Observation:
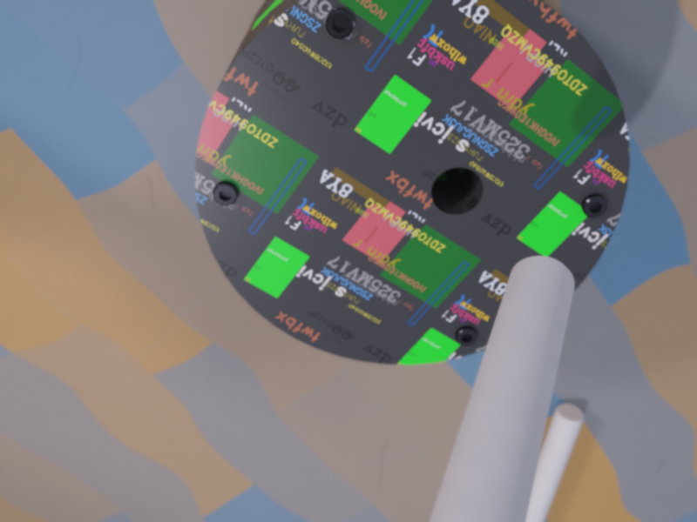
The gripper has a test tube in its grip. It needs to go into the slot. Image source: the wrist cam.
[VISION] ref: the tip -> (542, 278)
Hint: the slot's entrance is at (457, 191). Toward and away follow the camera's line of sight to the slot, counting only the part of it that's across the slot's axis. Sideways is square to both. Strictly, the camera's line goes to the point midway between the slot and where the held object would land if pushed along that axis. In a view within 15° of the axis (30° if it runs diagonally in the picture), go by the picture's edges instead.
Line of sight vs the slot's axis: 27.0°
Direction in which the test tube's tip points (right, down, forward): [0.37, -0.57, 0.73]
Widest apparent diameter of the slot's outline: 53 px
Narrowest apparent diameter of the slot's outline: 46 px
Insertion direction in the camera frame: [0.00, -0.52, 0.86]
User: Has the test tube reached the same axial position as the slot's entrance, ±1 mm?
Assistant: No
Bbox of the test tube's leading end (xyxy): [514, 255, 571, 300]
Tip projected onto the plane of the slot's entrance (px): (497, 179)
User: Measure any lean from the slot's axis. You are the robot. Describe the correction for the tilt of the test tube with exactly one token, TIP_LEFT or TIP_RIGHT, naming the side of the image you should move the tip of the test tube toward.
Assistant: TIP_LEFT
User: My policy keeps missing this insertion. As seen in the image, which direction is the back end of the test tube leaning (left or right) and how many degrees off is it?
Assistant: Left, 22.4 degrees
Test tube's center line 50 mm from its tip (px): (484, 494)
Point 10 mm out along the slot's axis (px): (463, 209)
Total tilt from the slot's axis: 22.6°
